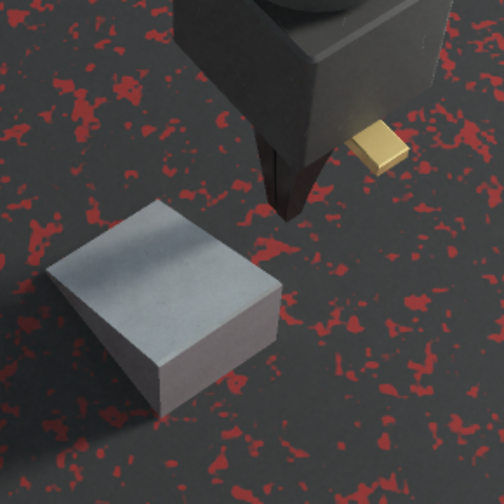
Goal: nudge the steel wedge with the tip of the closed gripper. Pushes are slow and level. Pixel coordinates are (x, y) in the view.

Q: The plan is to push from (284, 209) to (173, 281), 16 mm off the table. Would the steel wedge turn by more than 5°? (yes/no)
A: yes
